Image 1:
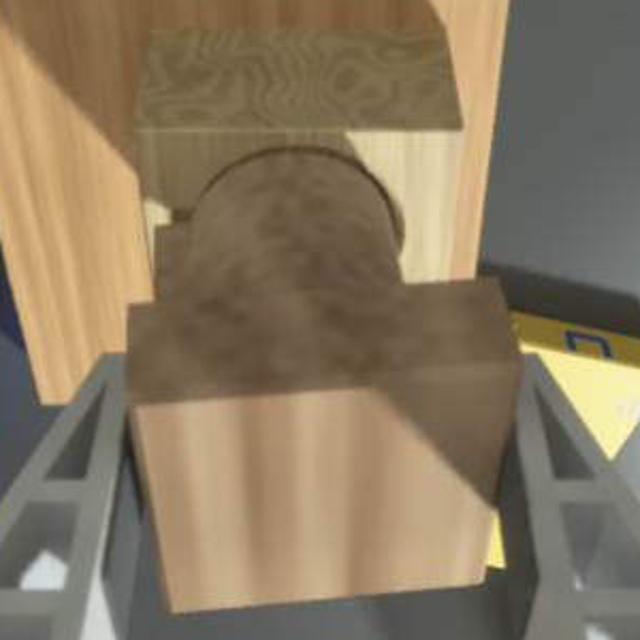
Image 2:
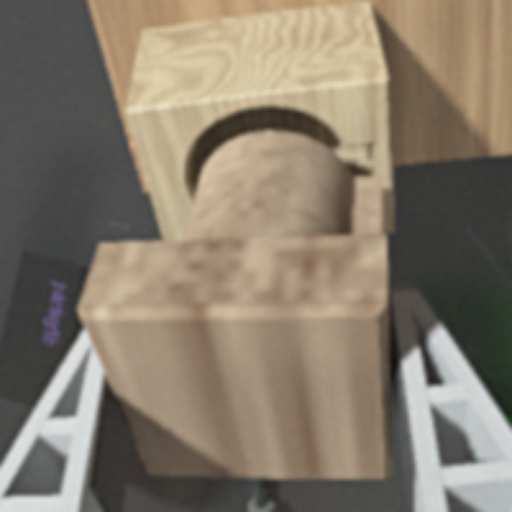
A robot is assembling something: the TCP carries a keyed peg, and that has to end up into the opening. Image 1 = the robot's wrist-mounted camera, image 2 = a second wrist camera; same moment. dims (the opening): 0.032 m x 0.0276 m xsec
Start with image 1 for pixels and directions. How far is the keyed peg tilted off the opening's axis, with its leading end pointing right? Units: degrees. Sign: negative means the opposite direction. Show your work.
Leading end at [290, 236]
30 mm back along its center line: [313, 401]
If it were straight, that would be at [284, 396]
The difference has a component of 28.5 px right
At about 8.66 px/mm, that's 28.5 / 8.66 = 3.3 mm
Its back end leans asin(3.3 / 30) = 6° that way, so its leading end points left
=> -6

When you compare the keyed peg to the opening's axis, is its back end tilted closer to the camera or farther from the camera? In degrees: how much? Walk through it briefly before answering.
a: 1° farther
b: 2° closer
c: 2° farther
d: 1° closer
If it were straight, the keyed peg would be seen about 38° from end-on
It's seen about 40° from end-on
Its back end leans 40 - 38 = 2° farther from the camera, so its leading end points closer to the camera
=> c

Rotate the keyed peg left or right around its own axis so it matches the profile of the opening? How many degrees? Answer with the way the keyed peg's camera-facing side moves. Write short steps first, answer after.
Across its leading end, its midline runs from [172, 244] to [405, 228]
Matched to the opening, that would run from [172, 244] to [405, 228]
So it's rolled about 0°
=> 0°

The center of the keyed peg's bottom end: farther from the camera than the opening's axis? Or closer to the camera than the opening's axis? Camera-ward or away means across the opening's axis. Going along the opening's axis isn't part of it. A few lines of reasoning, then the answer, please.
Image 1: leading end at [290, 236], opening at [299, 234]
Image 2: leading end at [277, 195], opening at [269, 175]
Let g be the gap along the axis, d the offset away from image 1's camera, and s the offset to the right in image 1
s ≈ -1.2 mm
In image 1 it looks 0.2 mm out along the axis: 0.61 g + 0.79 d + 0.01 s = 0.2
In image 2 it looks 3.5 mm out along the axis: 0.63 g - 0.77 d + 0.06 s = 3.5
Solving: g = 3.1 mm, d = -2.1 mm
=> Closer

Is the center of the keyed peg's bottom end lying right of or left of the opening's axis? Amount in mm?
Left, 1.2 mm

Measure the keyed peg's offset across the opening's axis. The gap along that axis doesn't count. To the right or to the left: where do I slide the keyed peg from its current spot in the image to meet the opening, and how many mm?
To the right, 1.2 mm
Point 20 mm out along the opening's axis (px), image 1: [296, 333]
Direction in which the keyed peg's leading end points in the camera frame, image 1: [-0.11, -0.69, 0.72]
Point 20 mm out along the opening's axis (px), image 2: [271, 256]
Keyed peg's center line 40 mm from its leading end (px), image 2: [252, 379]
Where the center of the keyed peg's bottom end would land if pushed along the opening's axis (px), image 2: [277, 184]
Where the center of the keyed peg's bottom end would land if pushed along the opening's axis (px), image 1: [290, 222]

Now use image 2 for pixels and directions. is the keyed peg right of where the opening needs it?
yes

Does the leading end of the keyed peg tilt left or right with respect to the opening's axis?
Right

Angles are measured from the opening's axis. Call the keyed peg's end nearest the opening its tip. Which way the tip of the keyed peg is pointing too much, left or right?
It points too much to the right.

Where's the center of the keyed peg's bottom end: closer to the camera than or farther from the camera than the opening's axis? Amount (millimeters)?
Farther, 2.0 mm

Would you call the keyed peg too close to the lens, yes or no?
No
